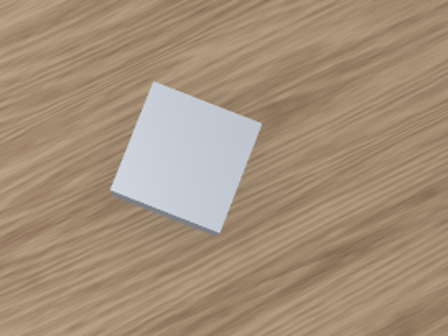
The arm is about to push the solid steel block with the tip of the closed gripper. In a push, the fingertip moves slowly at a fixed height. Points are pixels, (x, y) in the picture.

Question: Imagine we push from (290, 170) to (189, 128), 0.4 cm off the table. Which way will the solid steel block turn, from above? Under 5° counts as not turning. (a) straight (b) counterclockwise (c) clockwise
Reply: b
